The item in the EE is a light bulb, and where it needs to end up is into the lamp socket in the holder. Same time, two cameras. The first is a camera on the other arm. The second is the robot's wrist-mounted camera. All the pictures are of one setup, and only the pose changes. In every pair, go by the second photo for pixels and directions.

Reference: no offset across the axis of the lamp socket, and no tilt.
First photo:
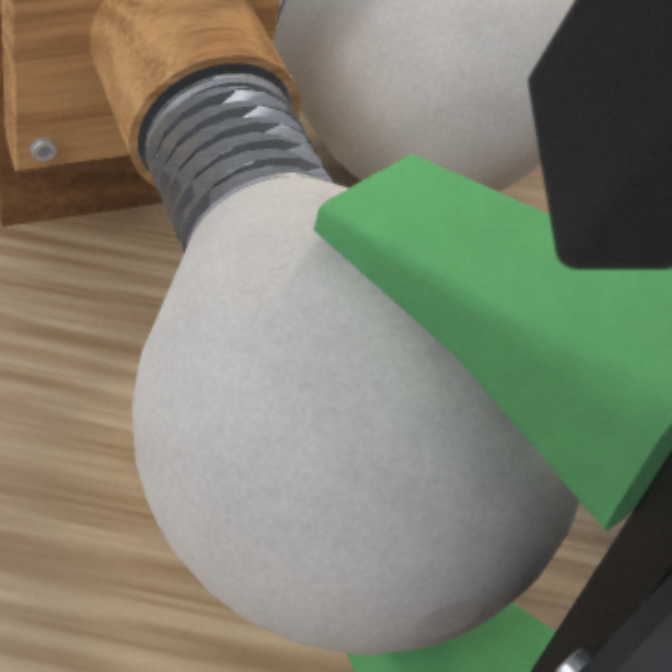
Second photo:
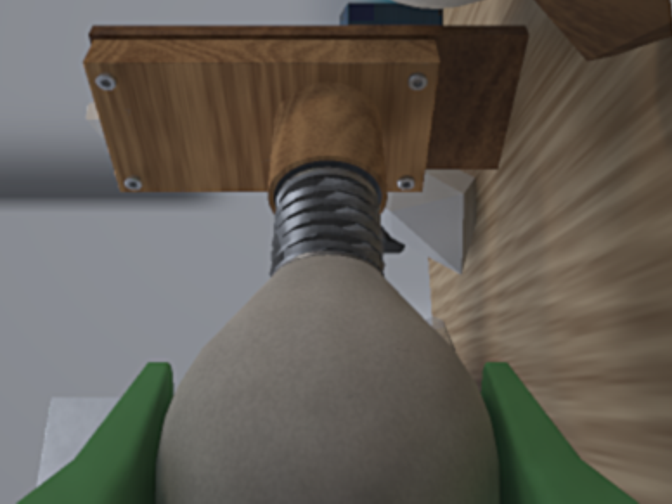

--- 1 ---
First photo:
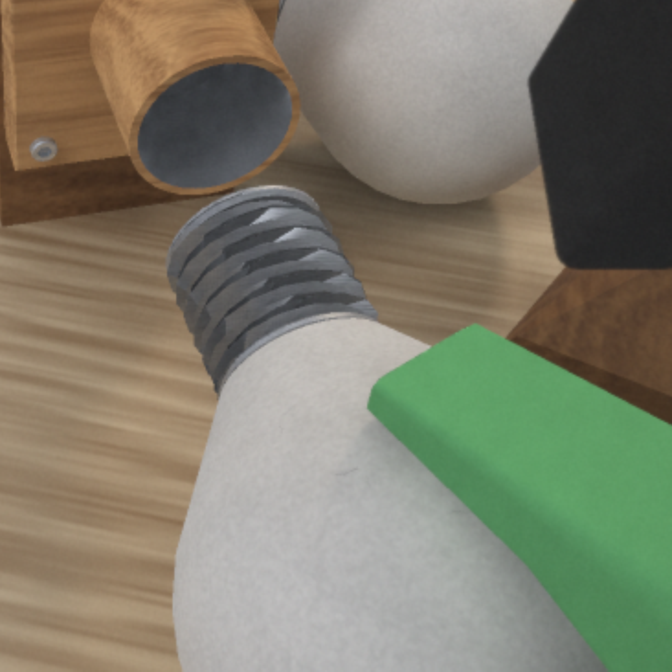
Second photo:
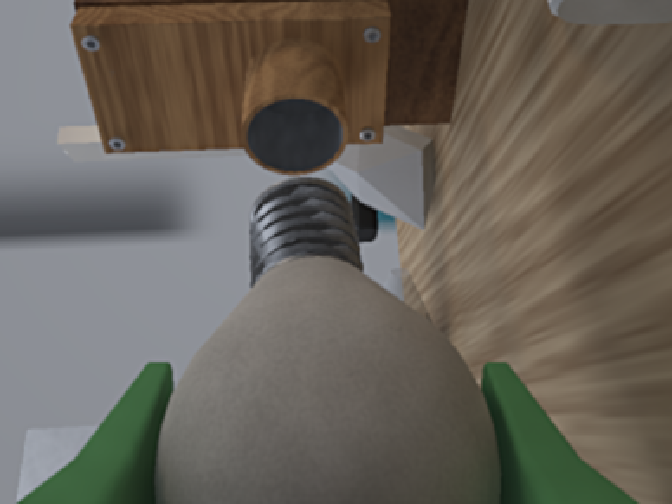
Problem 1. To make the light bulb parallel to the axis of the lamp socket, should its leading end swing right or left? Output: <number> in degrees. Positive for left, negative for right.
-3.4
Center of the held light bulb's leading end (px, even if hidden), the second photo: [300, 212]
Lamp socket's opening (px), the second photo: [295, 136]
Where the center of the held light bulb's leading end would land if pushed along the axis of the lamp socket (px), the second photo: [298, 146]
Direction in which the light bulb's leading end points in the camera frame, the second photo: [-0.11, -0.56, 0.82]

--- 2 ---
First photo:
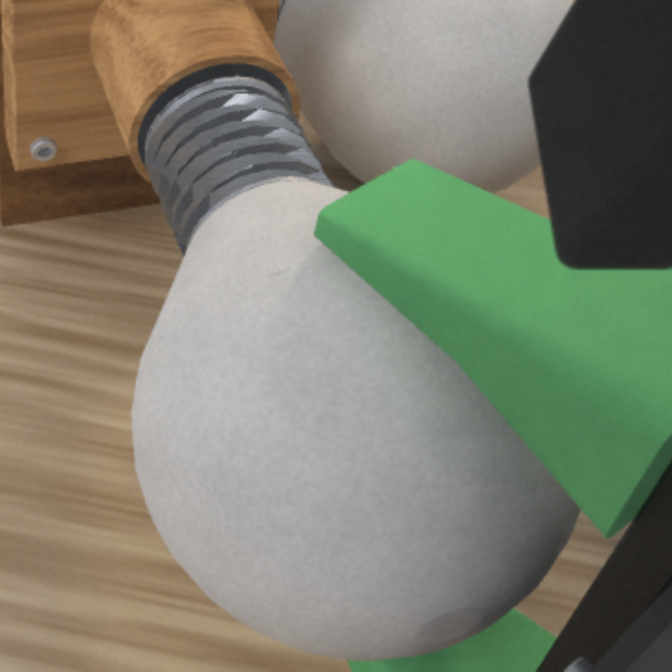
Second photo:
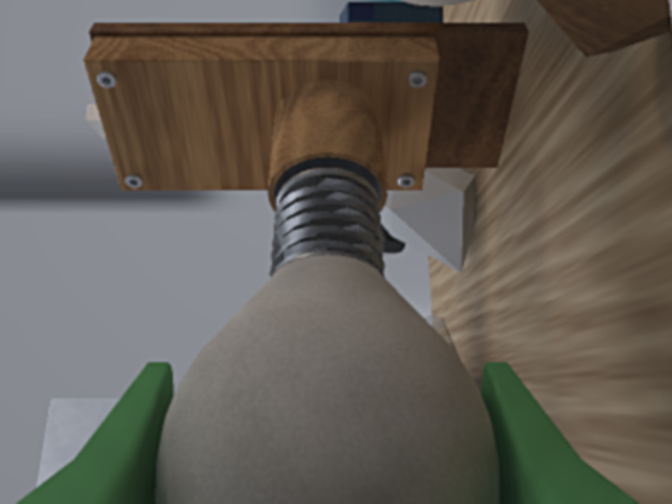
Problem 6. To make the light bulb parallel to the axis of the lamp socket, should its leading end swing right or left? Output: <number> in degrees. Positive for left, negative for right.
0.0
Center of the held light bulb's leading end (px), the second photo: [327, 201]
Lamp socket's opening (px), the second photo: [327, 195]
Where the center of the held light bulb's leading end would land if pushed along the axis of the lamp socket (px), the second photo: [327, 196]
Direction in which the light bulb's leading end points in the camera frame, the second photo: [0.00, -0.62, 0.78]

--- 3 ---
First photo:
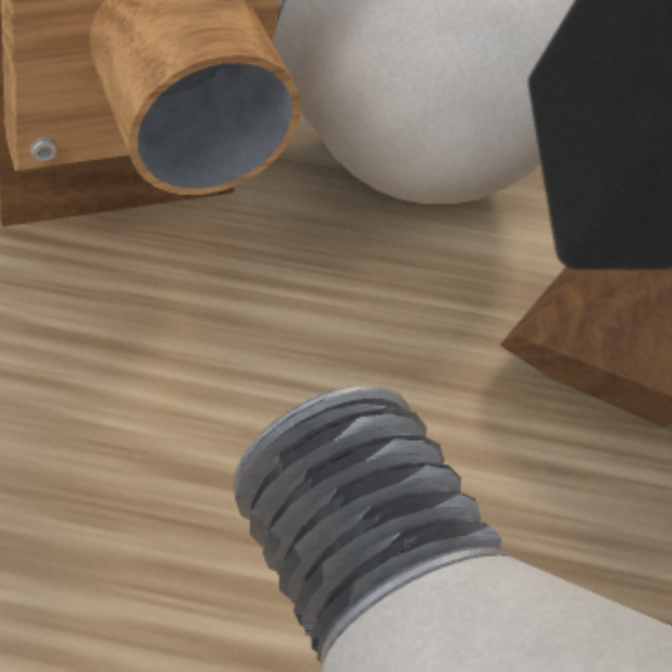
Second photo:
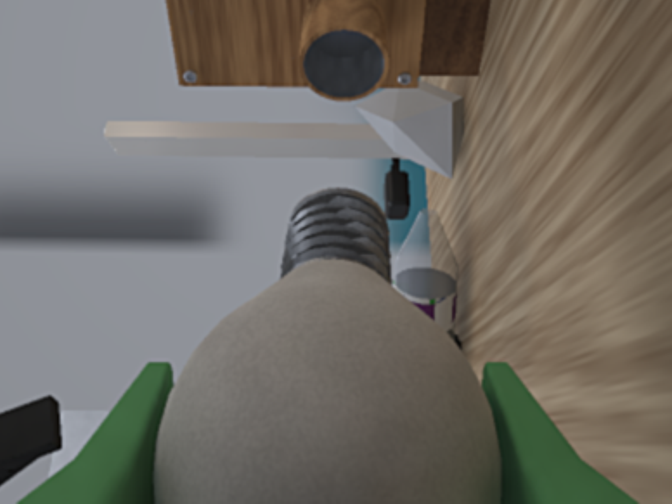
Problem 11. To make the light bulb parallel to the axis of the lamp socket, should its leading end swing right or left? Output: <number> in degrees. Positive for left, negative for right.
+1.6
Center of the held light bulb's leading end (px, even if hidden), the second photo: [338, 225]
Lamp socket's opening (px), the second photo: [343, 65]
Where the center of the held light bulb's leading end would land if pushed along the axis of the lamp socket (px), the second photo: [339, 81]
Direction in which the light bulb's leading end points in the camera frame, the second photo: [0.05, -0.48, 0.88]

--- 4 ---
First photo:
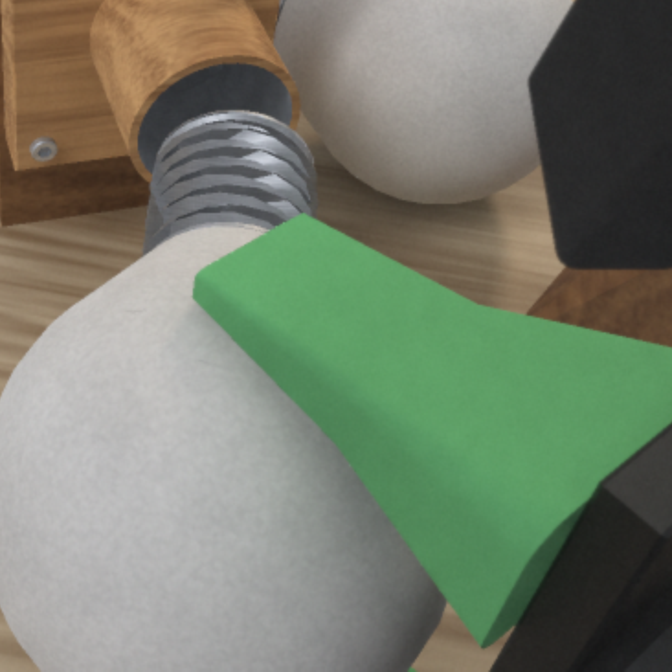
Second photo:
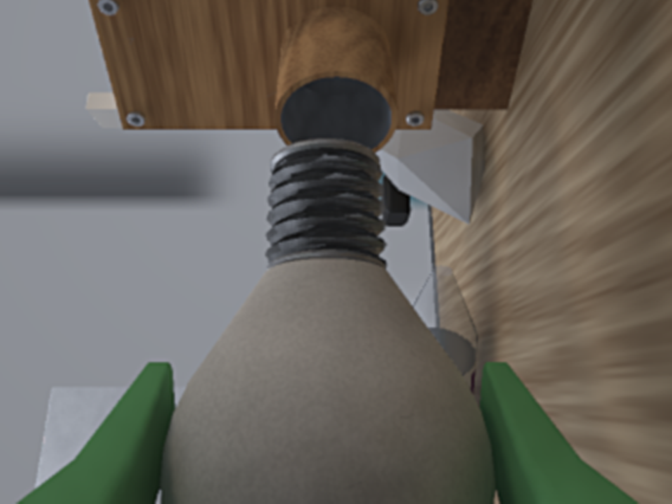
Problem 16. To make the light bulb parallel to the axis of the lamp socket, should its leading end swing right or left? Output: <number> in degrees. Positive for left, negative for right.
-0.3
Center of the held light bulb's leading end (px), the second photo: [325, 161]
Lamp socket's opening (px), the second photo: [336, 120]
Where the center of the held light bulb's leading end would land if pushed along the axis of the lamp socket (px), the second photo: [325, 124]
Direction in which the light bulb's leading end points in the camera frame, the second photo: [-0.01, -0.86, 0.52]

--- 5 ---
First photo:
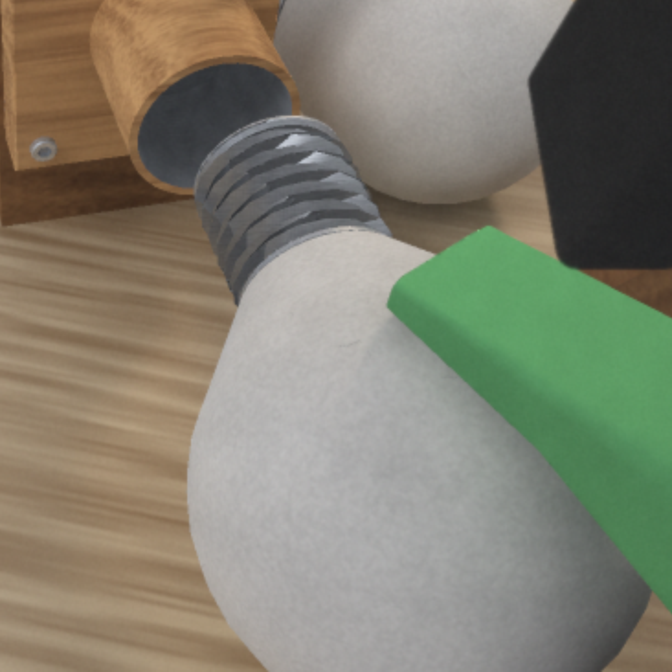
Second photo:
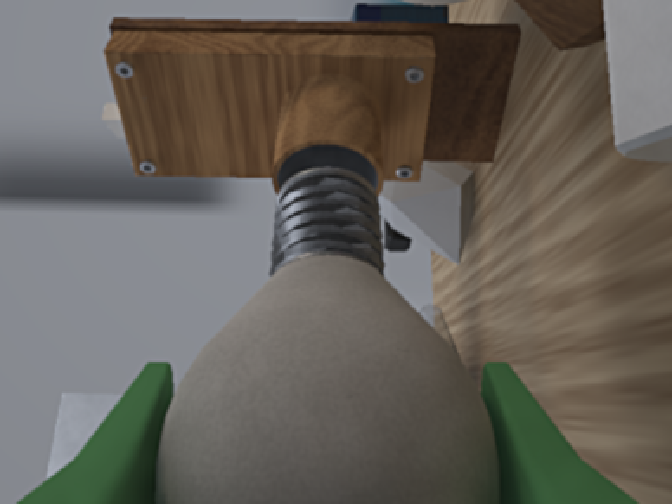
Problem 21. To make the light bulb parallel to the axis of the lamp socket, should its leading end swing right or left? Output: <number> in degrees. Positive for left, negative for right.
-1.7
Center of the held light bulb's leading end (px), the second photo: [327, 200]
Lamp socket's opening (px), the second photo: [327, 181]
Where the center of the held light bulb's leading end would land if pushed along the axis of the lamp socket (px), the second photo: [328, 167]
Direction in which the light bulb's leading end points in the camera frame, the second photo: [0.00, -0.62, 0.78]
